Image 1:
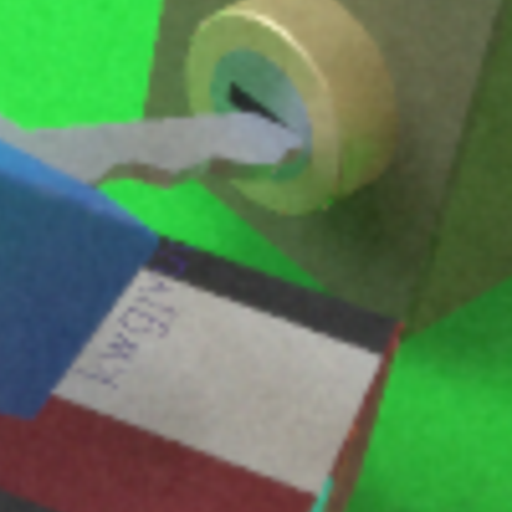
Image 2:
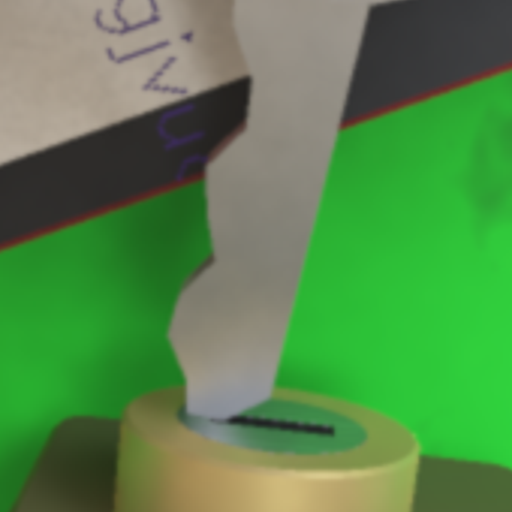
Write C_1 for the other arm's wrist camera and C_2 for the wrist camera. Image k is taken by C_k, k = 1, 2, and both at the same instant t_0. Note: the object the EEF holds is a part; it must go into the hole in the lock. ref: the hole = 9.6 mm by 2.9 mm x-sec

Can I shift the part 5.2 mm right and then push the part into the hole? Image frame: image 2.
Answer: Not yet. Swing the part's rear end 6.0 deg left and 18.6 deg farther from the camera, pivoting on its leading end. Then make that move, and slide it straight in.

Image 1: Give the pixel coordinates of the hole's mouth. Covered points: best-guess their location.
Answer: x=260, y=115

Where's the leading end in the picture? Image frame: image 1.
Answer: x=291, y=144

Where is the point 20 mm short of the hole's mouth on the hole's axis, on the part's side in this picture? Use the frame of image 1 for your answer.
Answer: x=119, y=189

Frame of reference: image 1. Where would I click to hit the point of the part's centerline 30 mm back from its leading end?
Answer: x=76, y=164

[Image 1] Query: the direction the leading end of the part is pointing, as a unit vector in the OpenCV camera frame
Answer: [0.76, -0.10, 0.64]

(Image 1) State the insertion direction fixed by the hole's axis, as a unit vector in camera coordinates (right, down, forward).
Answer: [0.77, -0.40, 0.50]

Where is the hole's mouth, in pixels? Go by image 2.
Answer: x=272, y=424

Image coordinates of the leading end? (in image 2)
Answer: x=206, y=409

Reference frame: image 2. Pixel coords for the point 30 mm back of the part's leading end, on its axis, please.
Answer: x=289, y=45

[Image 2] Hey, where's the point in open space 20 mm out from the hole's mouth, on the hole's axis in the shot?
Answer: x=303, y=165

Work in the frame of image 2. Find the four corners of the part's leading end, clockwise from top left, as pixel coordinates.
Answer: x=191, y=397, x=224, y=405, x=221, y=421, x=187, y=413

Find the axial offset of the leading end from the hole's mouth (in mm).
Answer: 0.6 mm

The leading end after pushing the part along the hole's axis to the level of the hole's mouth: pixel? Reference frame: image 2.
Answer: x=205, y=417

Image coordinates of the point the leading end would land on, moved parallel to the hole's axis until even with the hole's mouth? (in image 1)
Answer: x=296, y=142

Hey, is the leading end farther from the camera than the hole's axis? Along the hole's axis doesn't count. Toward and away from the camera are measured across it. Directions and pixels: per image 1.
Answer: No

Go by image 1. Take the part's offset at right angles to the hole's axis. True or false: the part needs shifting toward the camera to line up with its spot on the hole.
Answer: False
